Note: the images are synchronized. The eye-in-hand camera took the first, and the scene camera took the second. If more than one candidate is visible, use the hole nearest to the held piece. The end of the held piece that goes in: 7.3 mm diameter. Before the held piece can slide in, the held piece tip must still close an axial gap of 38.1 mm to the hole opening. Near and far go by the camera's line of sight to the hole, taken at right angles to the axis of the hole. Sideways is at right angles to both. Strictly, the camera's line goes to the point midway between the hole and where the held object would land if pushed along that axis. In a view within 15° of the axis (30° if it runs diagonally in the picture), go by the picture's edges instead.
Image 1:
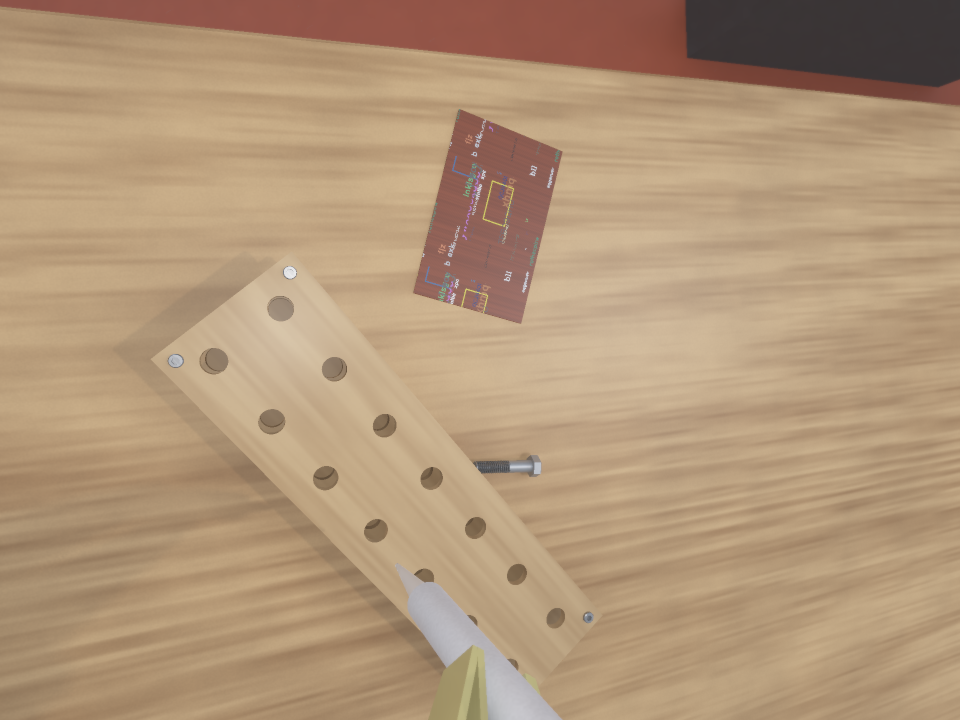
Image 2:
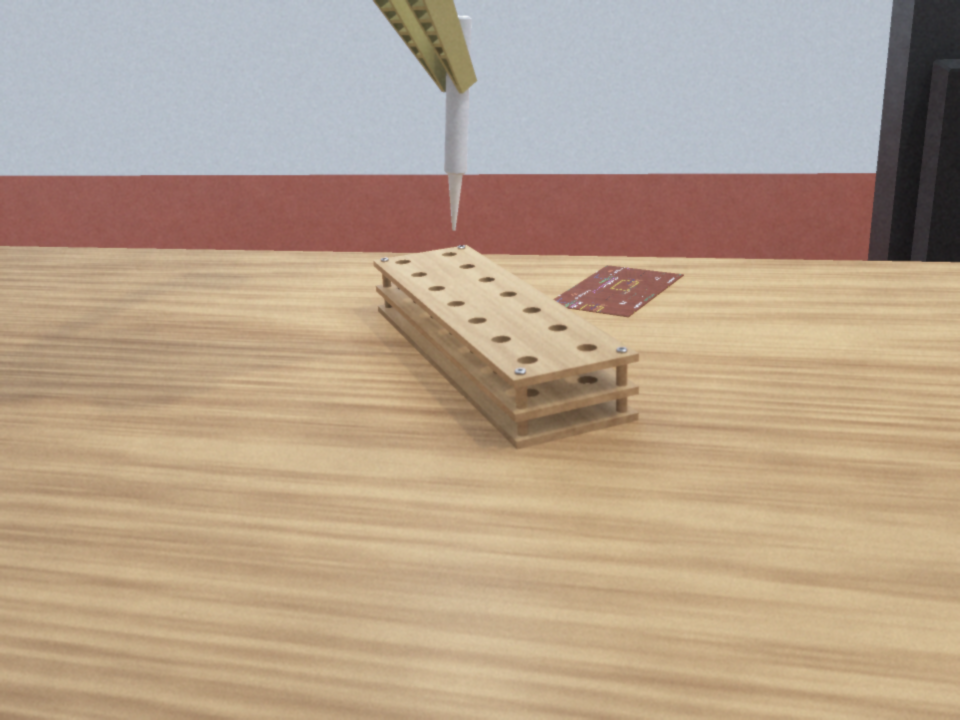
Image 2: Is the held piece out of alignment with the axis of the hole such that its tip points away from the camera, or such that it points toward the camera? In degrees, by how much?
0°

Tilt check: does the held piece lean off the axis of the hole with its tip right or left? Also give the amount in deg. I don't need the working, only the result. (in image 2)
Left, 5°

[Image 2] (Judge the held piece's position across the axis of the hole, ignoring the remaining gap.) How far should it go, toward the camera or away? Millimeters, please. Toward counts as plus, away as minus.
+1 mm

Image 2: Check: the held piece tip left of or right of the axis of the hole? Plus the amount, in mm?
Right, 1 mm

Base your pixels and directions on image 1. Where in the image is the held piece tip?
[397, 565]

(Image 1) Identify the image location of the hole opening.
[376, 530]

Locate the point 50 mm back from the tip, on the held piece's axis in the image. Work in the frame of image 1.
[453, 635]

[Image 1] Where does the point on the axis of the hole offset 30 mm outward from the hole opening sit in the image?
[390, 560]

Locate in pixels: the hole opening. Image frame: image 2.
[456, 303]

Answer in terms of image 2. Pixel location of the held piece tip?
[453, 230]

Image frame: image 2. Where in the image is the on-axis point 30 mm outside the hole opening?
[452, 246]

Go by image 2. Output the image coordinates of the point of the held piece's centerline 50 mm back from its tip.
[456, 128]

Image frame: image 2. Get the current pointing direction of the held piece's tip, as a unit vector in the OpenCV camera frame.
[-0.04, 0.93, 0.37]

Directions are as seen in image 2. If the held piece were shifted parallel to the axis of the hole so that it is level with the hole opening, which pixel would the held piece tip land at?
[458, 302]

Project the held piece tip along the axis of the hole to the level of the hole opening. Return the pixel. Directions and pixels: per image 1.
[378, 526]

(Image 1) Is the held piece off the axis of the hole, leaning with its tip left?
Yes
